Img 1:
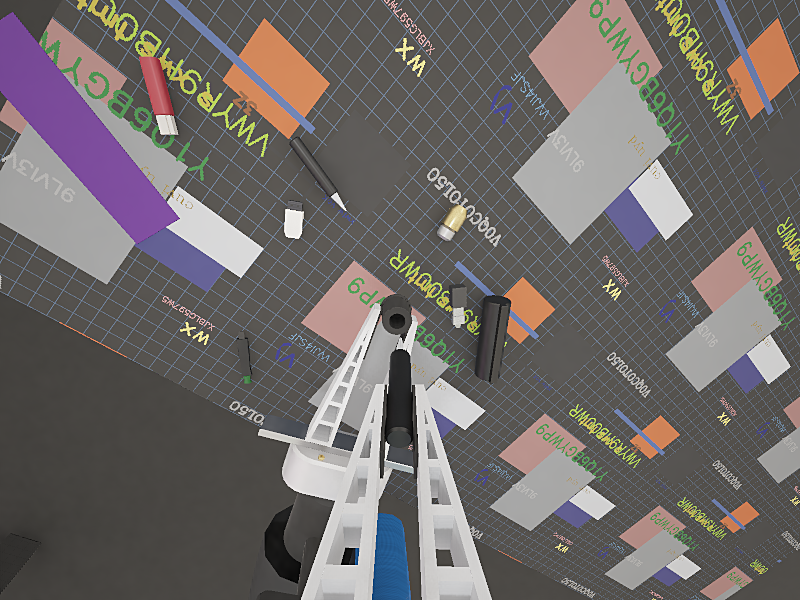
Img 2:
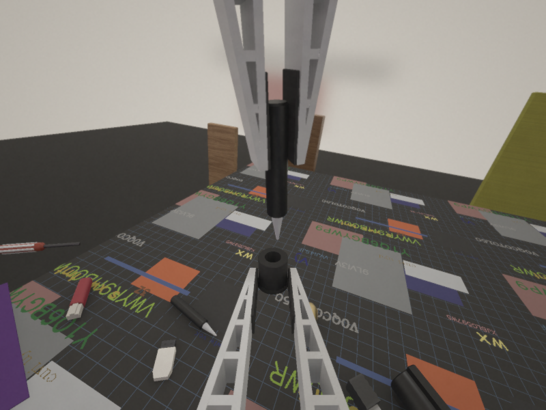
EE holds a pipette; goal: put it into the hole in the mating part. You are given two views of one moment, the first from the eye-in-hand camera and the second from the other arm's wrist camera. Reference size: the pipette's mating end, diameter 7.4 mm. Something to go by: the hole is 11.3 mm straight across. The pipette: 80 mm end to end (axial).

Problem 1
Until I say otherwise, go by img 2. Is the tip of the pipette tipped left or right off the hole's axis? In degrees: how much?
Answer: Right, 1 degree
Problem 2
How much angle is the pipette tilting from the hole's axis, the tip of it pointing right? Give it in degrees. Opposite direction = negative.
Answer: +1
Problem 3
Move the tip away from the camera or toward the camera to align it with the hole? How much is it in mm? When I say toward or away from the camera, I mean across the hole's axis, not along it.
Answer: Away, 4 mm
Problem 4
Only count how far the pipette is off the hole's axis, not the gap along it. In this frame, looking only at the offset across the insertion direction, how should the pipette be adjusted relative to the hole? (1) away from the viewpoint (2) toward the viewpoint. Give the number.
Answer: 1
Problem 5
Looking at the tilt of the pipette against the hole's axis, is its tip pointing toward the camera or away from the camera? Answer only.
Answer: Away
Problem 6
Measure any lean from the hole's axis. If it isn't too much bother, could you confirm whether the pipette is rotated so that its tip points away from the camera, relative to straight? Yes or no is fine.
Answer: Yes
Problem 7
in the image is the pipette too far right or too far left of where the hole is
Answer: too far right
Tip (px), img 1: [400, 338]
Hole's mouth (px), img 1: [397, 321]
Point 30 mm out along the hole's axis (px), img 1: [399, 341]
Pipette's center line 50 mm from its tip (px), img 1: [399, 391]
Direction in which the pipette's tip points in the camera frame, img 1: [0.01, -0.42, 0.91]
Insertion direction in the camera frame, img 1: [-0.05, -0.34, 0.94]
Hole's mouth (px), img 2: [273, 256]
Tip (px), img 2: [277, 238]
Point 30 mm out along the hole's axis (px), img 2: [273, 219]
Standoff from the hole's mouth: 18 mm
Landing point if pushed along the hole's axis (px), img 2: [277, 260]
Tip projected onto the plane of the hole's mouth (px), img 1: [399, 327]
